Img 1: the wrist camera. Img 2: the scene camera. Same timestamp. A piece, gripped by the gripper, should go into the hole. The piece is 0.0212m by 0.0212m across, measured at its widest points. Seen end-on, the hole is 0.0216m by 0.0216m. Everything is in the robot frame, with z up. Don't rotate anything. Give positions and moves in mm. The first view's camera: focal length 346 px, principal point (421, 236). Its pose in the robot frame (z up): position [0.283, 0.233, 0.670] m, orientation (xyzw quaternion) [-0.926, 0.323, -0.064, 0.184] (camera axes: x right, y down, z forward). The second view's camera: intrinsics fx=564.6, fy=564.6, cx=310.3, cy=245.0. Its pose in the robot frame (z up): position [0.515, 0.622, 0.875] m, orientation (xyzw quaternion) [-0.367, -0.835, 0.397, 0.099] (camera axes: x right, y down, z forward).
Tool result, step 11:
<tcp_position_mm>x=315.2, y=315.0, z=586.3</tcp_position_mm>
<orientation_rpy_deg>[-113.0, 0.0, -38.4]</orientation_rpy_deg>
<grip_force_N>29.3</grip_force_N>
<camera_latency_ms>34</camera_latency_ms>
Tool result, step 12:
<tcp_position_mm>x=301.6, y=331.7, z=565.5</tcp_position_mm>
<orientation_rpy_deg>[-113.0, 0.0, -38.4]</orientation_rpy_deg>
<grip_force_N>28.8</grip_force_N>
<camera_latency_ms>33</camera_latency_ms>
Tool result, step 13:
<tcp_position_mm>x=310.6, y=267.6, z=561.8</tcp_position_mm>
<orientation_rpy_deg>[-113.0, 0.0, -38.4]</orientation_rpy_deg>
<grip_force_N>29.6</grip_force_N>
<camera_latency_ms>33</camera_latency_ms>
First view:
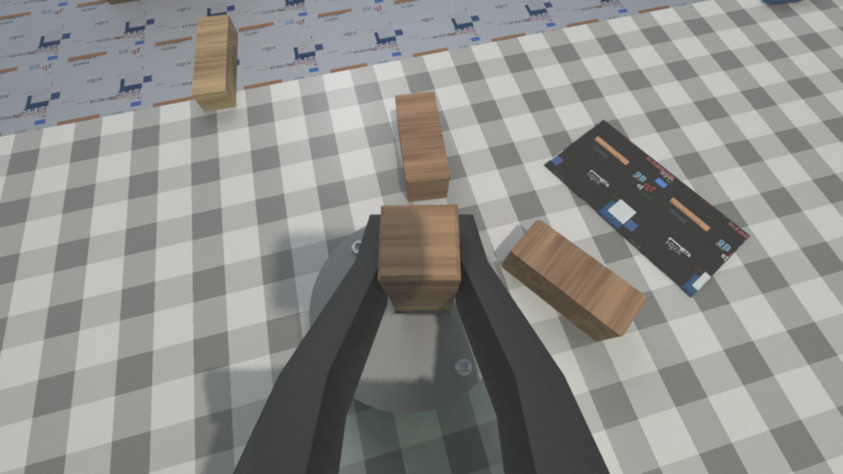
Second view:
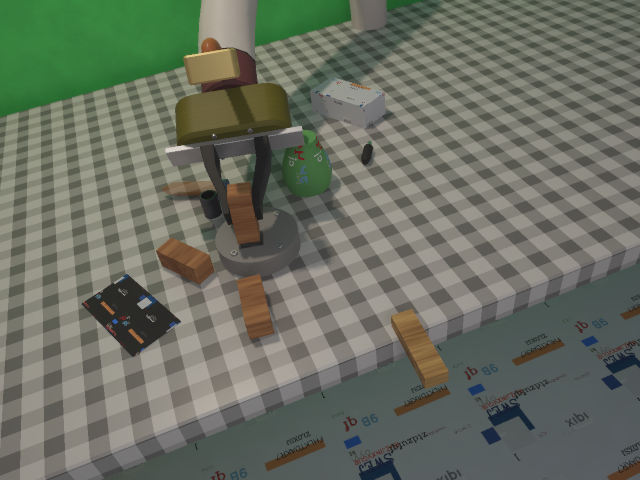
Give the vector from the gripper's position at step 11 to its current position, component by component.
x=-4.6, y=-47.4, z=-24.5
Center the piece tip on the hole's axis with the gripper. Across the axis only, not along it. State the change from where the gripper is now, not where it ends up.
x=-1.2, y=0.8, z=0.0
